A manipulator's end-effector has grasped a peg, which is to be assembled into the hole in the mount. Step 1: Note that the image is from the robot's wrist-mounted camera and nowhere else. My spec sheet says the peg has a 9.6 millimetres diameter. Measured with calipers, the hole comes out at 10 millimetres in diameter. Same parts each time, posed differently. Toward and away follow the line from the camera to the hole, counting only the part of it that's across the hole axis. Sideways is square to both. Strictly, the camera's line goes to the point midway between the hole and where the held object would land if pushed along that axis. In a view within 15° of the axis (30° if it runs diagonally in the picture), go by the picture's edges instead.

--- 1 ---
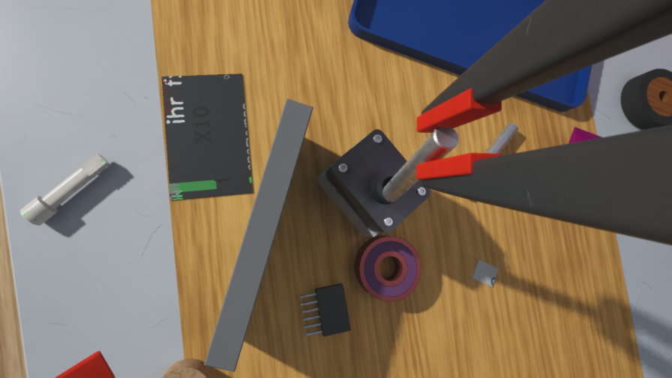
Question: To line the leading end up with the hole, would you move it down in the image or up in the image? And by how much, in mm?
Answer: up, 3 mm
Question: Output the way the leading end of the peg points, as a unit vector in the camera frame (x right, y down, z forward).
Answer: [-0.15, 0.30, 0.94]
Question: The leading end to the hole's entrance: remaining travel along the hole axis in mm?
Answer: 1 mm

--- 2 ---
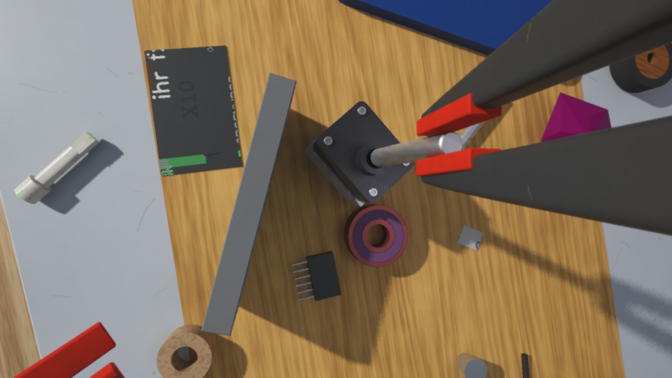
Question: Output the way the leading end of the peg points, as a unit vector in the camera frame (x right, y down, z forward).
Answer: [-0.27, -0.01, 0.96]
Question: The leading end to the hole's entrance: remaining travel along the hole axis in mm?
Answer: 5 mm

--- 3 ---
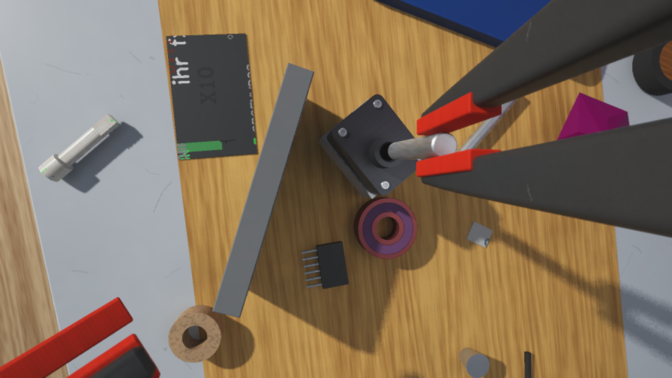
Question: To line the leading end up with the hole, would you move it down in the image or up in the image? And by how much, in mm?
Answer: up, 1 mm
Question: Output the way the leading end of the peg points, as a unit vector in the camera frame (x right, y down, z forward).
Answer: [-0.09, -0.07, 0.99]
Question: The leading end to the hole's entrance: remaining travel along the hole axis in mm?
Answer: 6 mm

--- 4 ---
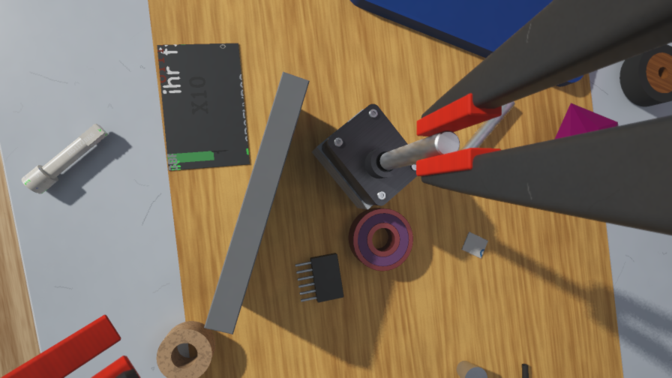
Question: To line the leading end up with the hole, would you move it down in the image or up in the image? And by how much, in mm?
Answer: 0 mm
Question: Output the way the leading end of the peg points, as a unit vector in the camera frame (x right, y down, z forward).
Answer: [-0.17, 0.02, 0.99]
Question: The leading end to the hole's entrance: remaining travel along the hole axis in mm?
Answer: 4 mm

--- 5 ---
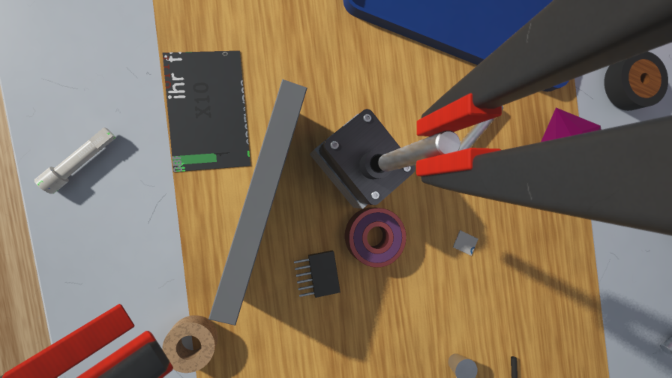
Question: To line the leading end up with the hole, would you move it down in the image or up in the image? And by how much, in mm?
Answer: up, 1 mm
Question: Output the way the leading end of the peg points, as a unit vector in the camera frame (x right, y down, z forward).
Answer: [-0.19, 0.03, 0.98]
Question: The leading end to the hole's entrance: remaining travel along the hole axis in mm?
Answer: 17 mm

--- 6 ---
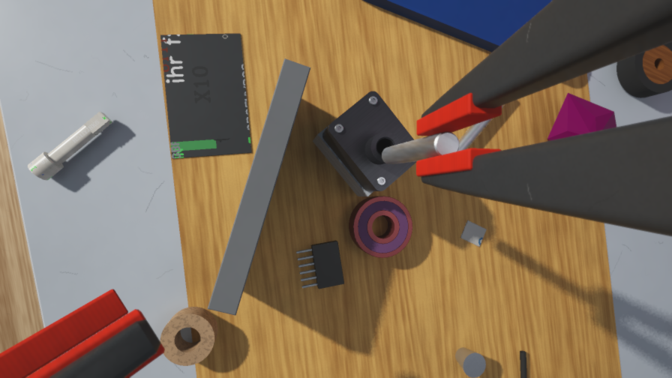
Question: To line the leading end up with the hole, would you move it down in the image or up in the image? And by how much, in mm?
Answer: up, 5 mm
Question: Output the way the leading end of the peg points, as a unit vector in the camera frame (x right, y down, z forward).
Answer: [-0.15, -0.03, 0.99]
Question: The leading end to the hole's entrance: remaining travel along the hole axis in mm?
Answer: 7 mm
